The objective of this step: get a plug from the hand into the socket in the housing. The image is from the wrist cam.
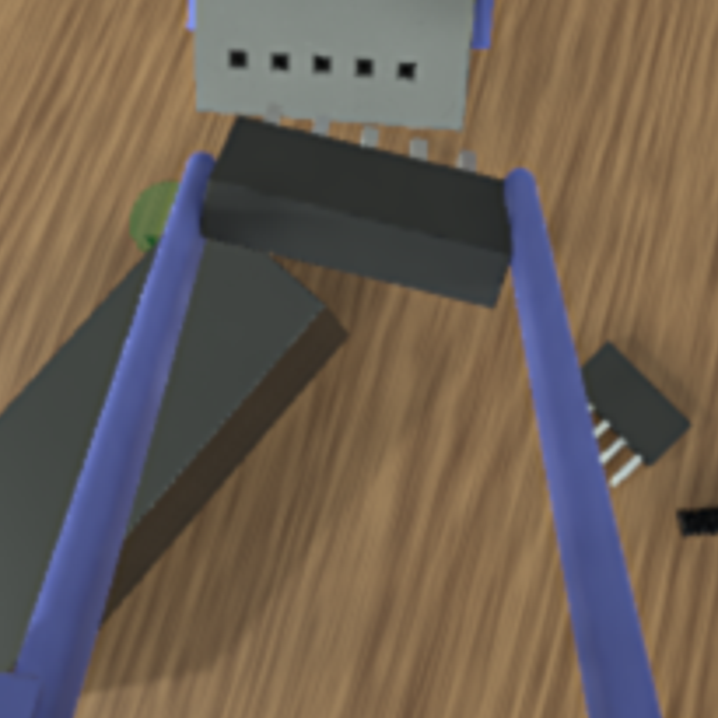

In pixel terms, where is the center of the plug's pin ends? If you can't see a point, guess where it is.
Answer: (370, 134)
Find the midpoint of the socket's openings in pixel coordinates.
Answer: (322, 65)
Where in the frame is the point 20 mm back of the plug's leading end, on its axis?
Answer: (361, 190)
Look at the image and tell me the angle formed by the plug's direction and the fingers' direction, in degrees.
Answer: 4.7°
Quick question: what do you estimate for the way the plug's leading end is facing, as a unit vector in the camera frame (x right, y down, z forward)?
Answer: [0.12, -0.39, 0.91]
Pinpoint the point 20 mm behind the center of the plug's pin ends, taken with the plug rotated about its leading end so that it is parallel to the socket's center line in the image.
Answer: (361, 190)
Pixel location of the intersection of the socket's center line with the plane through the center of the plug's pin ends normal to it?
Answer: (303, 128)
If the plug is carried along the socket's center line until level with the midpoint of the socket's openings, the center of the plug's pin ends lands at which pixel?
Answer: (380, 69)
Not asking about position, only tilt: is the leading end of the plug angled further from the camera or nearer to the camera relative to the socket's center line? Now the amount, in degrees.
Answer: Further, 0.2°
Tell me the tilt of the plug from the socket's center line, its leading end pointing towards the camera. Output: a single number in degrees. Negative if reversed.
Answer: -0.2
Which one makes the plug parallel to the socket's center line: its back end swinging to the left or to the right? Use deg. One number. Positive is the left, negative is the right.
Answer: 0.0
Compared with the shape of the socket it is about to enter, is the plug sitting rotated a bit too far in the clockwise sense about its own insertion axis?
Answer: Yes
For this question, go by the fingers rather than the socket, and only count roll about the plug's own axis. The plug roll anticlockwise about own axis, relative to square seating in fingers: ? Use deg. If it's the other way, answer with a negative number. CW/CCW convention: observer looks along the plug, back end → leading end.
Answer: -10.5
